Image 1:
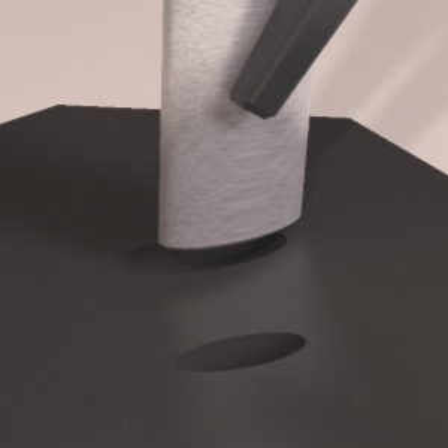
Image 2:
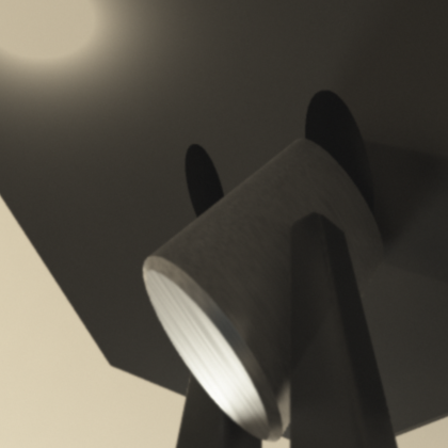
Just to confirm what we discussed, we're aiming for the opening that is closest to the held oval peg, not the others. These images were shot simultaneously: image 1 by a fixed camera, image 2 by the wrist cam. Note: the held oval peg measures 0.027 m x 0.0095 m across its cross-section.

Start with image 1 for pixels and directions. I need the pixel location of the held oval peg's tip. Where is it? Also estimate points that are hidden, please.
(231, 232)
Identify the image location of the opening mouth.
(202, 251)
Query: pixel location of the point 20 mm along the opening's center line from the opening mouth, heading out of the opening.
(191, 145)
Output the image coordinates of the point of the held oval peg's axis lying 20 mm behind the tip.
(237, 123)
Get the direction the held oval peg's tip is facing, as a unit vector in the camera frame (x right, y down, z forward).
[-0.12, 0.80, 0.58]
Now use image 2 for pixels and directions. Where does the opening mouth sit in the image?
(339, 169)
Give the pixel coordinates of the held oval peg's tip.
(339, 201)
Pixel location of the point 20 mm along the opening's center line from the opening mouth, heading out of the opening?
(295, 195)
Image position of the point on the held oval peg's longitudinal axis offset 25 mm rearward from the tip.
(289, 260)
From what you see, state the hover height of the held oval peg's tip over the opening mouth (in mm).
2.8 mm
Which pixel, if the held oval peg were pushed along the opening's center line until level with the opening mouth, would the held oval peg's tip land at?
(345, 197)
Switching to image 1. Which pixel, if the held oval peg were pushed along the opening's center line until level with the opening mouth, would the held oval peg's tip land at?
(232, 246)
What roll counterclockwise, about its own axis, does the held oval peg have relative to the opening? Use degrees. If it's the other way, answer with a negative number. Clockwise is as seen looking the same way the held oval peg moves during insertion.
19
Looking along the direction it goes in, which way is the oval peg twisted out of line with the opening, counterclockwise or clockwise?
It's twisted 19° counterclockwise out of line.
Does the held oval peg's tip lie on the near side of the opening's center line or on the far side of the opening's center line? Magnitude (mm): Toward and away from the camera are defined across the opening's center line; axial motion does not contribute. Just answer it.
Far side, 0.8 mm
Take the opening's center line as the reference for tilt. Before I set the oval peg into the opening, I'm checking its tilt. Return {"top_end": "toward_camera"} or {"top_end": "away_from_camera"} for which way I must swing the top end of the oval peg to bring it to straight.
{"top_end": "toward_camera"}
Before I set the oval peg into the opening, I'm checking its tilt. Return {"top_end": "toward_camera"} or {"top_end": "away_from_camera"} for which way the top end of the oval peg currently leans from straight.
{"top_end": "away_from_camera"}
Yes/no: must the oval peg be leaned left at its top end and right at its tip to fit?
yes
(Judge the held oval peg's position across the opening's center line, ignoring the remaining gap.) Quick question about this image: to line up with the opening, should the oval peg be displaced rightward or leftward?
It should be displaced leftward.
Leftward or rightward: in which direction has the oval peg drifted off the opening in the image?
Rightward
